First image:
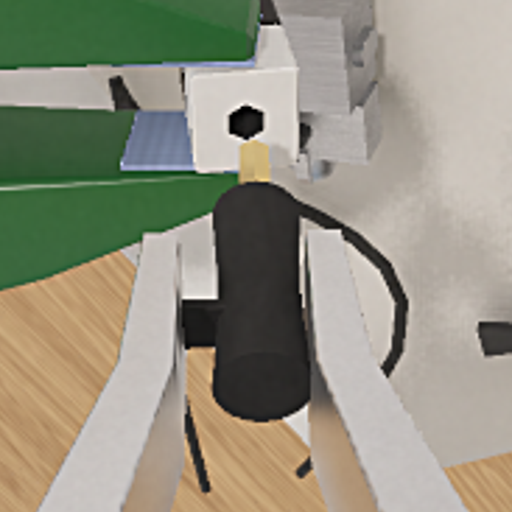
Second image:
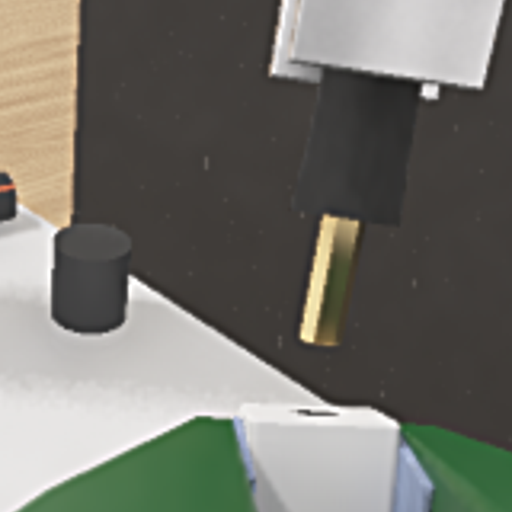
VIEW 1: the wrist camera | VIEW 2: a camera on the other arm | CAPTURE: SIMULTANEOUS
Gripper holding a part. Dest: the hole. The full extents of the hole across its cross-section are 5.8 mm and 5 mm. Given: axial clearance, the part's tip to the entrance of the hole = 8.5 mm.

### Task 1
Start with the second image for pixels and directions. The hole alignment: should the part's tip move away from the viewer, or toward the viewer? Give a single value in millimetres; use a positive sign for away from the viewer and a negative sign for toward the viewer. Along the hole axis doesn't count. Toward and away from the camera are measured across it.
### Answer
0.0

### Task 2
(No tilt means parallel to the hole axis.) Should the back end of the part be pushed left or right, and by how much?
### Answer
Left, 7°

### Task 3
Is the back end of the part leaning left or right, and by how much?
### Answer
Right, 7°

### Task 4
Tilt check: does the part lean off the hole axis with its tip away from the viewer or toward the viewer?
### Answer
away

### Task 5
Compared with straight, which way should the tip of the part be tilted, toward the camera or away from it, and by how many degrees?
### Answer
Toward the camera, 5°

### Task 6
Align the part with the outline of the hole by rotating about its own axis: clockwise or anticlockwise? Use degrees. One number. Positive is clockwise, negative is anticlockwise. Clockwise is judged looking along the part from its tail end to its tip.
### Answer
0
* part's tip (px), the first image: (253, 151)
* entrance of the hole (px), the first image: (246, 122)
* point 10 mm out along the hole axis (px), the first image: (254, 157)
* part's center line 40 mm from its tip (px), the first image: (261, 358)
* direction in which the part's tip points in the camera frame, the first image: [0.00, -0.62, 0.79]
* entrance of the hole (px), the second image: (315, 413)
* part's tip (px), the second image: (320, 341)
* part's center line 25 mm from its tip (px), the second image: (363, 122)
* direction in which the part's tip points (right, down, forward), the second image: [-0.14, 0.95, 0.28]
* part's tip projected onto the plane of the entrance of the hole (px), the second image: (316, 413)
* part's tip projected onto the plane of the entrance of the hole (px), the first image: (246, 122)

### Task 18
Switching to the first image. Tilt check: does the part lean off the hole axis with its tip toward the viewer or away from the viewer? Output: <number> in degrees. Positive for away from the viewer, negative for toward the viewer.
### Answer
-5
